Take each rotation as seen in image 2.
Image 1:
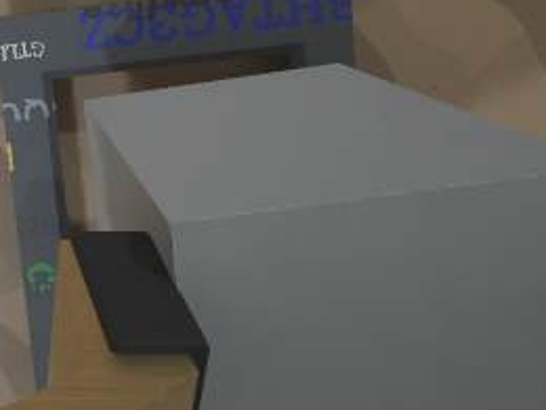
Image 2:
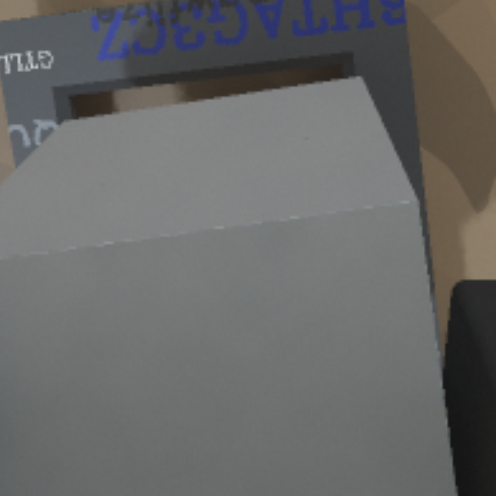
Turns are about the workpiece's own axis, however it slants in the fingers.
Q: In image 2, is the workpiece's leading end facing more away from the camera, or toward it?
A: away

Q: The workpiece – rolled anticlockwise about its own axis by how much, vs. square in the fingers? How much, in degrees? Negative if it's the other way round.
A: +10
